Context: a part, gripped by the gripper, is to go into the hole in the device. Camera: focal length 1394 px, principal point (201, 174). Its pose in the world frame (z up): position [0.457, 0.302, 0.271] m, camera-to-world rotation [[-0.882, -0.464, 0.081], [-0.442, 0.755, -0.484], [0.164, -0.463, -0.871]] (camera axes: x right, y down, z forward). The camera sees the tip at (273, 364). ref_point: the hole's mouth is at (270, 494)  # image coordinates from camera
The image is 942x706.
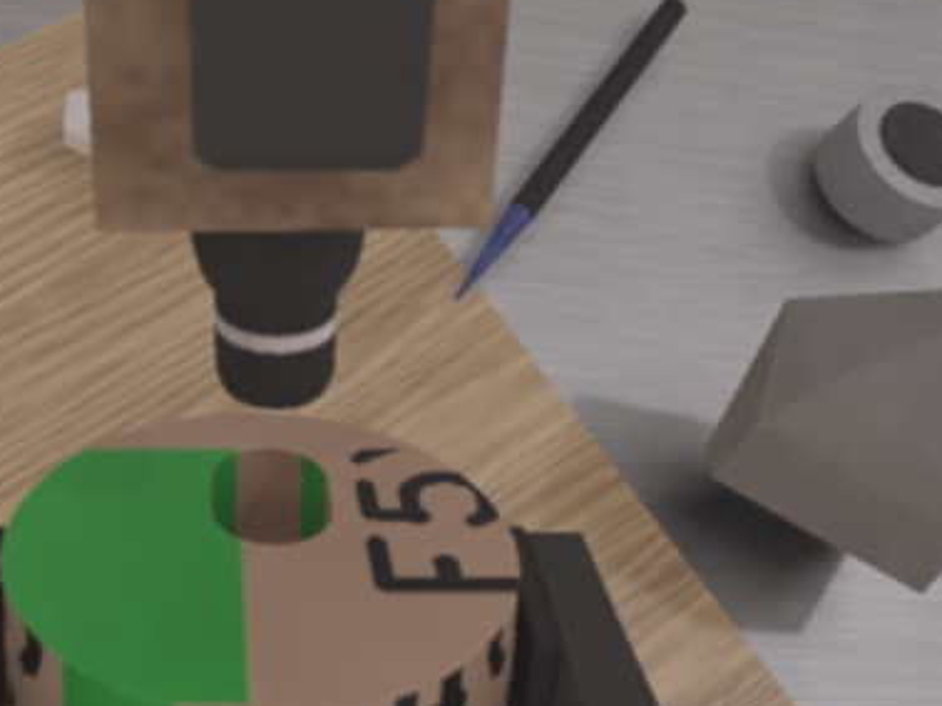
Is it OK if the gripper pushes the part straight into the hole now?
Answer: No. Swing the part's back end 6.1 degrees further from the camera, pivoting on its tip. Then guide it straight in.

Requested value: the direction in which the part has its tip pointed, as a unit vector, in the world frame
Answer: [-0.39, 0.47, -0.79]

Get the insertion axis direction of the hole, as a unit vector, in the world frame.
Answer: [-0.41, 0.55, -0.73]

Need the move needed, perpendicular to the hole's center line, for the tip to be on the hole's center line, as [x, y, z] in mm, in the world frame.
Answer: [0.0, 0.0, 0.0]

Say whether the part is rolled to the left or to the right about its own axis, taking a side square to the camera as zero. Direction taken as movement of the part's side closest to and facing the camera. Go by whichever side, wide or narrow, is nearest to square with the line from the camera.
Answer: Right

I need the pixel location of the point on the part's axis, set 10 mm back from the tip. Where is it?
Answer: (274, 269)

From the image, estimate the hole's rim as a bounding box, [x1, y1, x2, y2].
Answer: [211, 449, 332, 544]

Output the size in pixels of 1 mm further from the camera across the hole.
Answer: 5.7

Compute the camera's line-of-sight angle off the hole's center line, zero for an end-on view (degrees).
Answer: 57.7

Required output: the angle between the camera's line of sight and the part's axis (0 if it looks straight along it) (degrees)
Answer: 56.7

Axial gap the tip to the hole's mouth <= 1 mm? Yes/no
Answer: No

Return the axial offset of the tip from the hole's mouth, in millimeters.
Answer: 13.9

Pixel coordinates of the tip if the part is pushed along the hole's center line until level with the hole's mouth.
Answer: (270, 494)

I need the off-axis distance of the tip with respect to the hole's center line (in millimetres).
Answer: 0.0
